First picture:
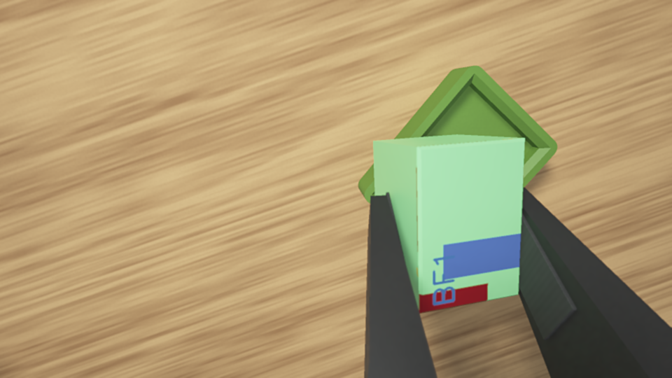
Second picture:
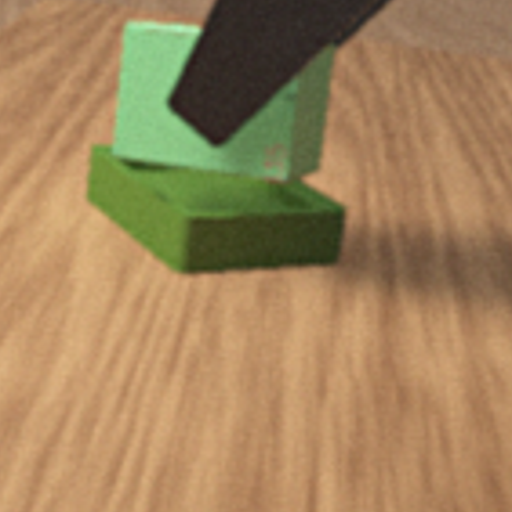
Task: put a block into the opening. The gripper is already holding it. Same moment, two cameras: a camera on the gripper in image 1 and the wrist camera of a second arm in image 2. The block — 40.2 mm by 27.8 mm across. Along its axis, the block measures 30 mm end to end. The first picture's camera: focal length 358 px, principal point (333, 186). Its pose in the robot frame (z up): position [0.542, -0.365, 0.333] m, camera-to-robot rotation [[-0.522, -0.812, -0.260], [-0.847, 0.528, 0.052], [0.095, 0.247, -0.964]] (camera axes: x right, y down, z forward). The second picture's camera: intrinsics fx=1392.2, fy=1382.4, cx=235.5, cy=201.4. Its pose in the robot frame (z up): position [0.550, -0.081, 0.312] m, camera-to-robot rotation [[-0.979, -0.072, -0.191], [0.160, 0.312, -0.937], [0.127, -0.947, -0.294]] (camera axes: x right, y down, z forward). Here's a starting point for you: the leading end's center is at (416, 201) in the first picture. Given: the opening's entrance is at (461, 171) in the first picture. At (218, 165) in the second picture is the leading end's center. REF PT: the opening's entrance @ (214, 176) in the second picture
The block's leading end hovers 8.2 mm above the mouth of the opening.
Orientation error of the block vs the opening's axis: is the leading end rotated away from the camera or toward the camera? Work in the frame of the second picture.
toward
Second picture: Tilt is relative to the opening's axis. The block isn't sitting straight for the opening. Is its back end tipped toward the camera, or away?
Away
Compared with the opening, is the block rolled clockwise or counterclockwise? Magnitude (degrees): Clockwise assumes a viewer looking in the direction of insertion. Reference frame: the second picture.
42° counterclockwise
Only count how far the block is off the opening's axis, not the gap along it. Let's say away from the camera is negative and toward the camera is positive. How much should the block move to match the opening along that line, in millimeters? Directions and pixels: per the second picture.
-19.7 mm
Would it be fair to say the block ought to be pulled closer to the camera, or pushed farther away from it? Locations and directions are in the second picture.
pushed
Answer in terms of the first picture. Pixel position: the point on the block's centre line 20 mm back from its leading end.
(450, 217)
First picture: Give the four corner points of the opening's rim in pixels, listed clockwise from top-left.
(474, 82), (543, 149), (450, 250), (379, 193)
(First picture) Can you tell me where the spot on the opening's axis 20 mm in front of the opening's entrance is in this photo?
(492, 185)
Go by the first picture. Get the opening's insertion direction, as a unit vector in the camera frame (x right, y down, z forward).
[-0.10, -0.25, 0.96]
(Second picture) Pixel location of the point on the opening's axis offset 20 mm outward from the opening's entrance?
(225, 96)
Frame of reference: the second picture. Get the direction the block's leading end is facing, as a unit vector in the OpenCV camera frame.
[-0.11, 0.98, 0.14]
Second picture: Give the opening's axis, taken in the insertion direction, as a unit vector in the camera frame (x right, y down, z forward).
[-0.13, 0.95, 0.29]
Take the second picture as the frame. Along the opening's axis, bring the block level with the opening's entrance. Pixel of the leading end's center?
(214, 200)
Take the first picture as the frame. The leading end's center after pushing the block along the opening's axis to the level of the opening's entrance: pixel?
(408, 194)
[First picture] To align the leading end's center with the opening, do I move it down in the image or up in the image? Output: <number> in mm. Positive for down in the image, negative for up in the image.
-7.6
